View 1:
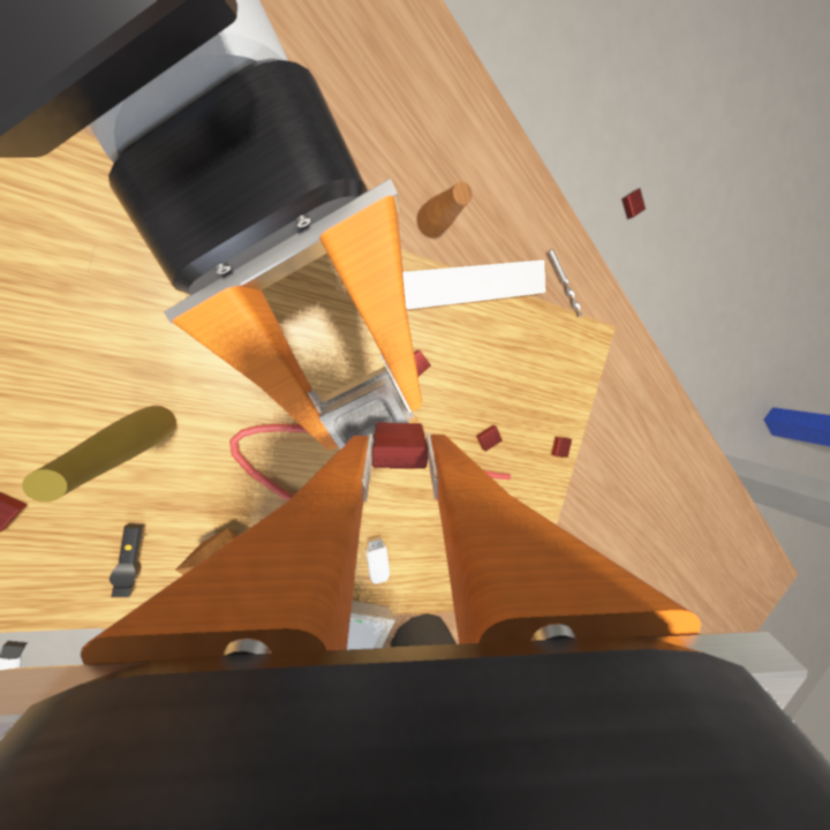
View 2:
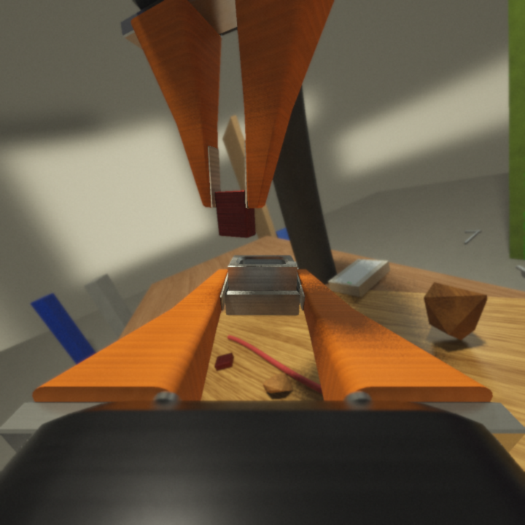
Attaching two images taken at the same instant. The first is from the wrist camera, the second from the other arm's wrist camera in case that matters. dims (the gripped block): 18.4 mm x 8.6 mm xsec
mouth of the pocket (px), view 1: [365, 422]
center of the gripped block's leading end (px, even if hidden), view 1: [398, 432]
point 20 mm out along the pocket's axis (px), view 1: [360, 445]
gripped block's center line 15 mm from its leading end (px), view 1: [399, 449]
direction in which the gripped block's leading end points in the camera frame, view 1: [-0.06, -0.34, 0.94]
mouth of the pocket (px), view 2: [262, 260]
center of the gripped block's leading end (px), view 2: [237, 235]
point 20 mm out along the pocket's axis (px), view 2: [262, 219]
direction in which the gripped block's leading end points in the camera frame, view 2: [0.04, 0.95, 0.31]
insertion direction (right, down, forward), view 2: [0.00, 0.97, 0.26]
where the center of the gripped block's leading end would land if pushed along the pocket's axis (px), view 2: [237, 257]
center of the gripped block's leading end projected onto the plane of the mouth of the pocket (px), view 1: [398, 420]
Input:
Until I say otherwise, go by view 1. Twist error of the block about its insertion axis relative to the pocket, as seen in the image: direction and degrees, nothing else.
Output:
clockwise 30°
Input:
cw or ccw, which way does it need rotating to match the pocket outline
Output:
ccw
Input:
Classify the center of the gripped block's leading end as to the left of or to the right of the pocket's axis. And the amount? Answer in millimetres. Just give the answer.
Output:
right, 13.7 mm
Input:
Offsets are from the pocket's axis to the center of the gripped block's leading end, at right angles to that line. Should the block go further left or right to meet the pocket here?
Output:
left
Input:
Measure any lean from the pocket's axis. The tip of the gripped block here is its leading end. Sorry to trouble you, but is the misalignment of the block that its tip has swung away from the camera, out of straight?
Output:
Yes
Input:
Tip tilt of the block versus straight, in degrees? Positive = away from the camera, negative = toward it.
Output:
+4°
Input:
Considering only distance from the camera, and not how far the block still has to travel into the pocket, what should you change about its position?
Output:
Move it farther from the camera
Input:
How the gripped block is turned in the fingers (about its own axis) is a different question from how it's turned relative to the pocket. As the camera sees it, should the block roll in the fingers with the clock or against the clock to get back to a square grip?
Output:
against the clock
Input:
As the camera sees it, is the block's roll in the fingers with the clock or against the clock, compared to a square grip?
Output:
with the clock
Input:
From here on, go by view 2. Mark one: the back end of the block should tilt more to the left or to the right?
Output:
right
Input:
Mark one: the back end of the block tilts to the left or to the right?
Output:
left
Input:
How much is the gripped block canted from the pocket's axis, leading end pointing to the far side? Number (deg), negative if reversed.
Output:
3
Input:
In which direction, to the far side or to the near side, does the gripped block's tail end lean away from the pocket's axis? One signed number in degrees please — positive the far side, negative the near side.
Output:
-3
